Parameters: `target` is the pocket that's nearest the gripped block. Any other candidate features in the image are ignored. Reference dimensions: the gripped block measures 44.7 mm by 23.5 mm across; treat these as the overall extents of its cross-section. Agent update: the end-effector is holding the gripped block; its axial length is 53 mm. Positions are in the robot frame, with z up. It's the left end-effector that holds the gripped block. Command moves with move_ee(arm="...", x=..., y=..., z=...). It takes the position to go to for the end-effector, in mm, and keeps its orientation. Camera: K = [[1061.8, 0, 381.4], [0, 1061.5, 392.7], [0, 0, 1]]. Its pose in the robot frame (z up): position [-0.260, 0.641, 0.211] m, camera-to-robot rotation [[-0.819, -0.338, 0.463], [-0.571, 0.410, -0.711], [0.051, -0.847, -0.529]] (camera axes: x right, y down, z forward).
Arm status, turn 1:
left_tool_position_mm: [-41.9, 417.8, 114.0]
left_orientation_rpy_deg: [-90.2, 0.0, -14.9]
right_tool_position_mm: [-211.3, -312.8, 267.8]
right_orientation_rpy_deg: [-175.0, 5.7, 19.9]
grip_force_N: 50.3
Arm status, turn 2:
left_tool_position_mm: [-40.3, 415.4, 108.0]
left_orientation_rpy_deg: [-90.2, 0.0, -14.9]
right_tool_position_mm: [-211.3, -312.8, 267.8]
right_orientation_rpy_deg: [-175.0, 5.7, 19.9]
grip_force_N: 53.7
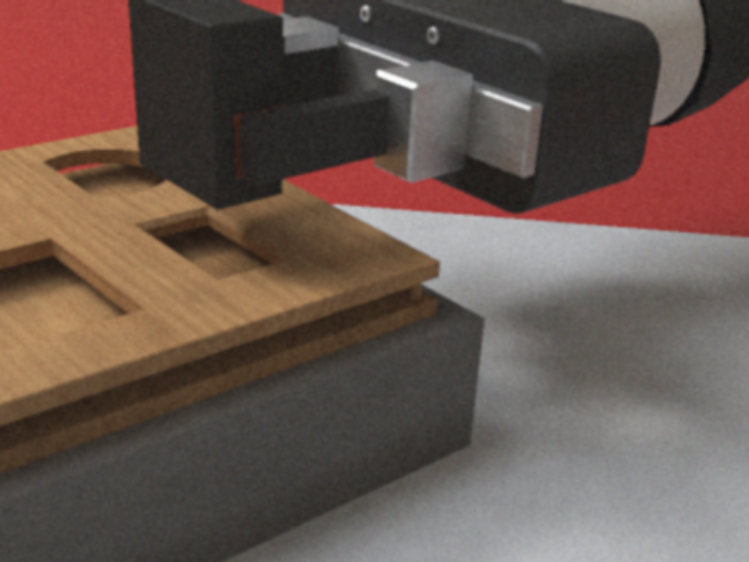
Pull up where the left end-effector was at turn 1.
[-41.9, 417.8, 114.0]
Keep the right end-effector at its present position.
move_ee(arm="right", x=-211.3, y=-312.8, z=267.8)
